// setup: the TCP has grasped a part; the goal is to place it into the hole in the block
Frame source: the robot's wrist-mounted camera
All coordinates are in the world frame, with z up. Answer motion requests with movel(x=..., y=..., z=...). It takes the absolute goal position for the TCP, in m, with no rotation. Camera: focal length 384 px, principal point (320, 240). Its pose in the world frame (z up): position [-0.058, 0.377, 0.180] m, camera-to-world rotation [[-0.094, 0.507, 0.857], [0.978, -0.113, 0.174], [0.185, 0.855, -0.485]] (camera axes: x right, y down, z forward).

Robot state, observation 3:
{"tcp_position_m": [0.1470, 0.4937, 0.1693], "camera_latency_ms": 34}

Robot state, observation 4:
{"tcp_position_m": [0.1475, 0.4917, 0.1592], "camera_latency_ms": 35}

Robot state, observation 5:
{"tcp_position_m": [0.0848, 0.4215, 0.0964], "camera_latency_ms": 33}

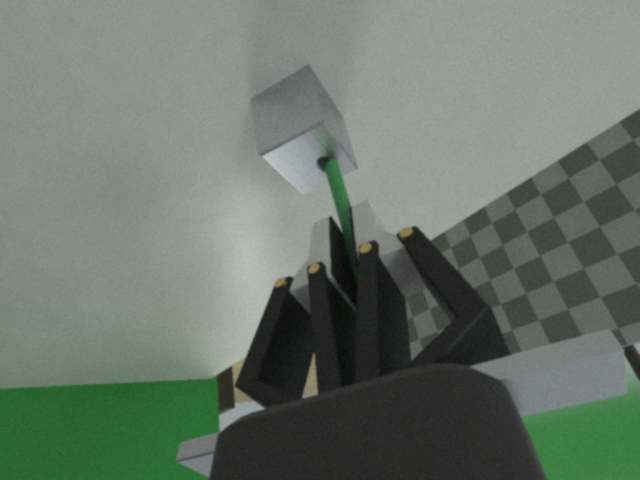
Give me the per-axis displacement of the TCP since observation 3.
[-0.0622, -0.0722, -0.0729]
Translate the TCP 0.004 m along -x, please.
movel(x=0.0808, y=0.4215, z=0.0964)
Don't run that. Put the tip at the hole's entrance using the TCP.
movel(x=0.0850, y=0.4193, z=0.0940)
